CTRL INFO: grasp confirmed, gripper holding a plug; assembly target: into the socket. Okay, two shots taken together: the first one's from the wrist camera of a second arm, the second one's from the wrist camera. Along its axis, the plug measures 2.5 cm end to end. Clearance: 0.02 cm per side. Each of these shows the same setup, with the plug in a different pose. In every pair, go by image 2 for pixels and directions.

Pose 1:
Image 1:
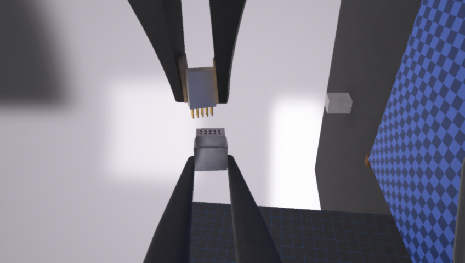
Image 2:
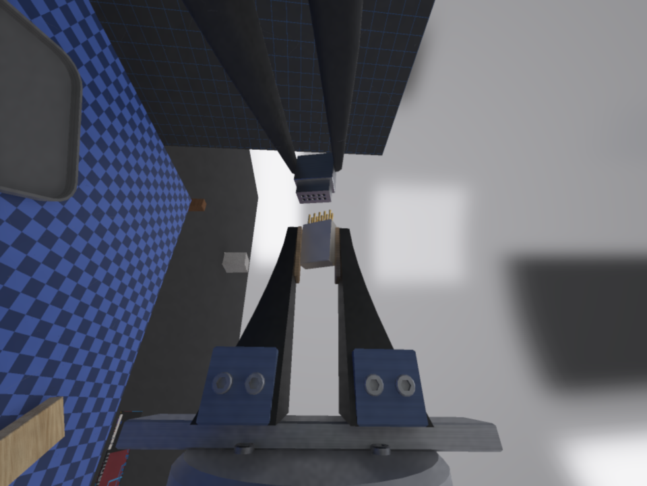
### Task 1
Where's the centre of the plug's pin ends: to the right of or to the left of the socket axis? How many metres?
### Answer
right, 0.004 m

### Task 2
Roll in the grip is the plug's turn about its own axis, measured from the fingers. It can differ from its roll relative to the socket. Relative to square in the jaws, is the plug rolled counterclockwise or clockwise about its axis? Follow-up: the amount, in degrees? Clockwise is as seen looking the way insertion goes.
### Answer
counterclockwise, 26°

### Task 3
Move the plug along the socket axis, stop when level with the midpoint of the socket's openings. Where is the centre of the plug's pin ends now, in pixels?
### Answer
x=322, y=196

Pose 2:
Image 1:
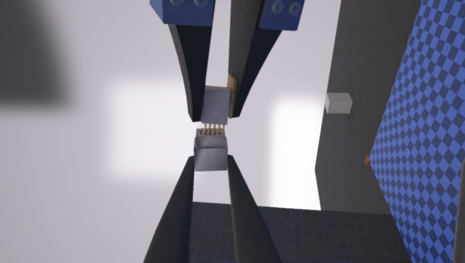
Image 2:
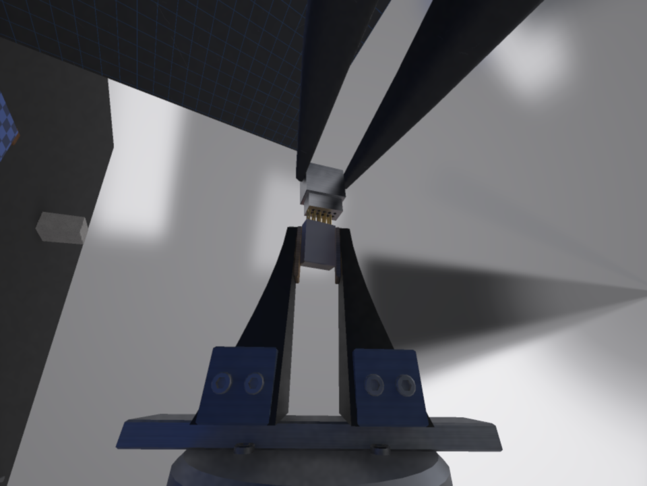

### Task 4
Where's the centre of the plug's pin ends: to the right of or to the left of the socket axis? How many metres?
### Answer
left, 0.002 m

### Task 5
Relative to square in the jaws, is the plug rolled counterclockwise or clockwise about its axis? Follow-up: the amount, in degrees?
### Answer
clockwise, 22°

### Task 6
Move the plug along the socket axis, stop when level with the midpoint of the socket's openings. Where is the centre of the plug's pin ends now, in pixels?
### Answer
x=319, y=212

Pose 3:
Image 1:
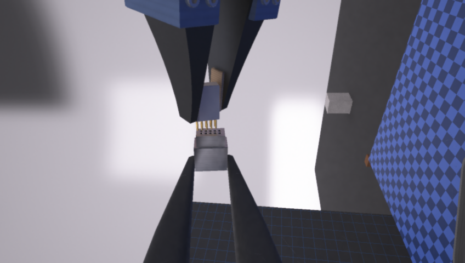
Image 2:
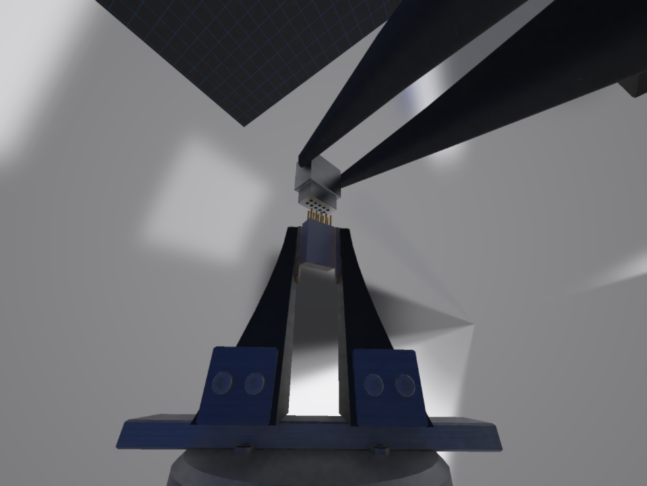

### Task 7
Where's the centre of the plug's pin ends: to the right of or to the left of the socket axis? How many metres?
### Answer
right, 0.001 m

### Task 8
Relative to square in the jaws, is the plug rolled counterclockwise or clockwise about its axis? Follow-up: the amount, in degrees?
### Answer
clockwise, 31°

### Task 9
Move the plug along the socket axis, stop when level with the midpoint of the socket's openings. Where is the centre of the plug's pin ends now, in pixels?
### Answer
x=320, y=209

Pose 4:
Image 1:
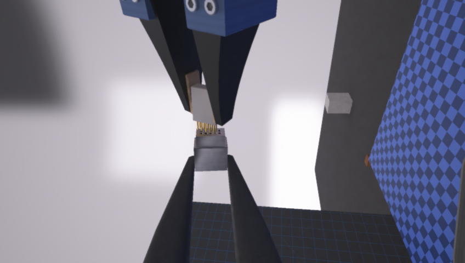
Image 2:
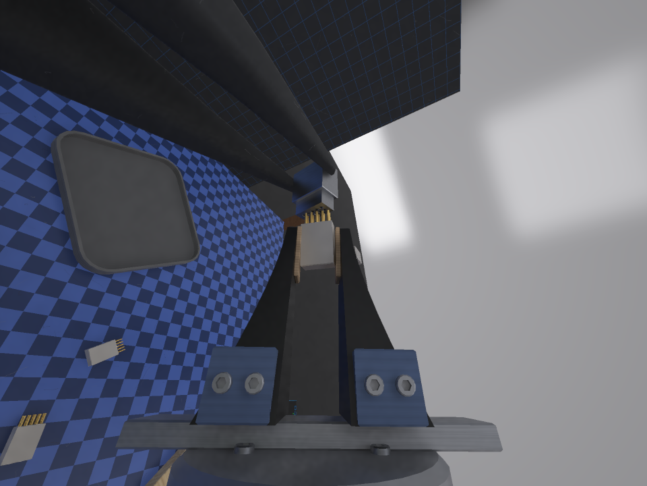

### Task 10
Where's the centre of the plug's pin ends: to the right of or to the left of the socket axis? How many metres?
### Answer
right, 0.001 m

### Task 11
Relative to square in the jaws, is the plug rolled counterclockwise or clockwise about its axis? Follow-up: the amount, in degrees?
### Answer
counterclockwise, 14°

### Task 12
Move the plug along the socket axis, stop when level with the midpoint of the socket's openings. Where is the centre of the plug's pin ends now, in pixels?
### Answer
x=317, y=211

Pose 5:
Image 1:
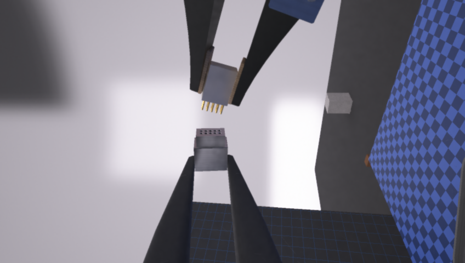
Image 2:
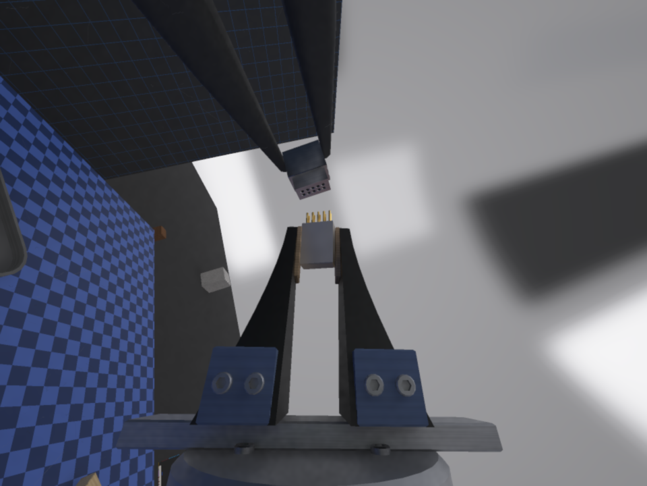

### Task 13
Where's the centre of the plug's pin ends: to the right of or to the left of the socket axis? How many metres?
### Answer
left, 0.001 m

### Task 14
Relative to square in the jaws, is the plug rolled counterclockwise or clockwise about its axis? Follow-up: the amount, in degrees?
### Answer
counterclockwise, 14°

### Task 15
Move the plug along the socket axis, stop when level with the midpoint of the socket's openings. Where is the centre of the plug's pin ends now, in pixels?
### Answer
x=312, y=191
